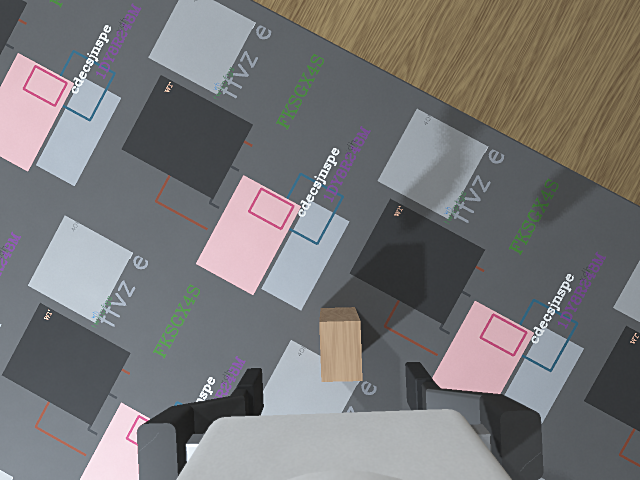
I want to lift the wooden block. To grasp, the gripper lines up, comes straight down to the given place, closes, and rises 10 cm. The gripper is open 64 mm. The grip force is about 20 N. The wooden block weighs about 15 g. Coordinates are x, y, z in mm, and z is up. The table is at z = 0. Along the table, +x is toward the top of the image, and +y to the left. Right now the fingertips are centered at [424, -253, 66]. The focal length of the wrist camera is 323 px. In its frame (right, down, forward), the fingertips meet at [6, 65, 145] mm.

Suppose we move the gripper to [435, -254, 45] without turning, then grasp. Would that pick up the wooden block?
No.

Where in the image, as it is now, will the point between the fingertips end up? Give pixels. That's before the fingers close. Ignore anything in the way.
[335, 344]

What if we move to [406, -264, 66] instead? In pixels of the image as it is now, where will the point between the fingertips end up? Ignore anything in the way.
[358, 424]
